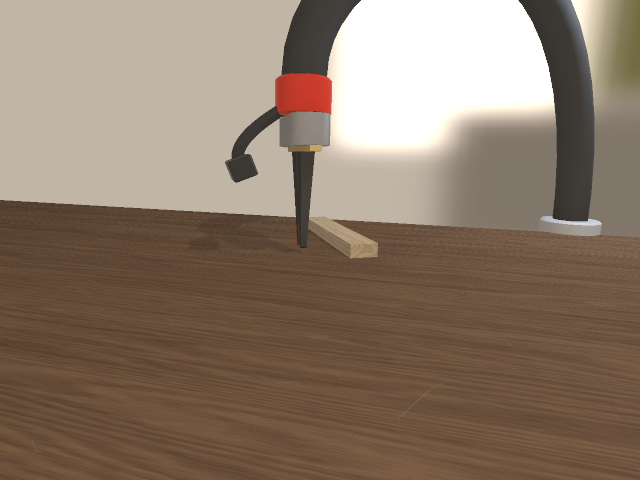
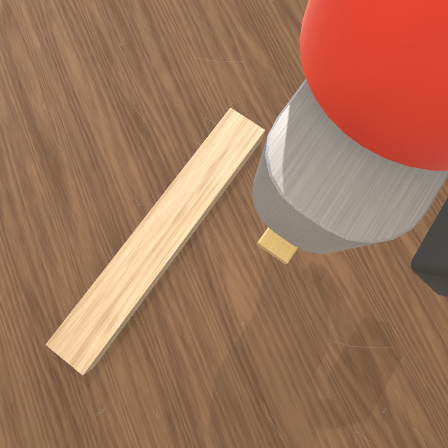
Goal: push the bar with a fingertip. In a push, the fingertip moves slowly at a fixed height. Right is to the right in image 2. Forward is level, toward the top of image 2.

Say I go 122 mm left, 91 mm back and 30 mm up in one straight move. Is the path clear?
Yes.
